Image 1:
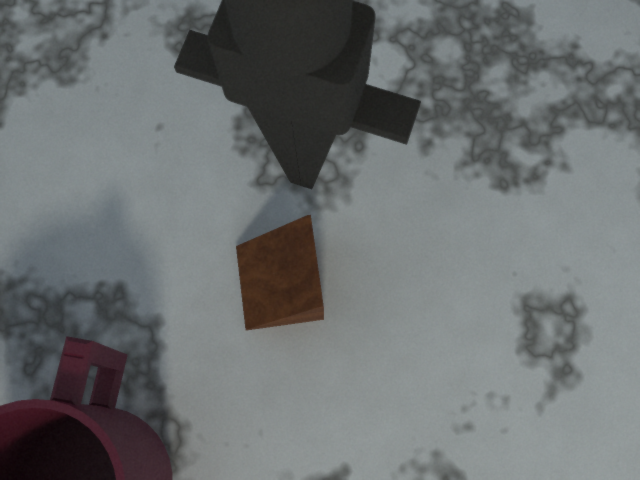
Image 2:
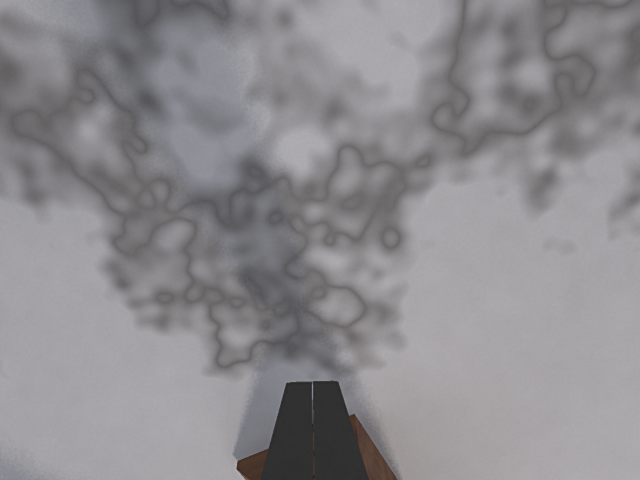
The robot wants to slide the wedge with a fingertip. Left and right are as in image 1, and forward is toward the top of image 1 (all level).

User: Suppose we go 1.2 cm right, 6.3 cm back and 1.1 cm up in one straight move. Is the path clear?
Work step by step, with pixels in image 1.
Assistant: Path of the gripper's tip: (304, 177) to (326, 286)
Height above the table: 1.8 cm to 3.0 cm
After 2.4 cm, a finger hits the wedge at (310, 215).
Answer: No
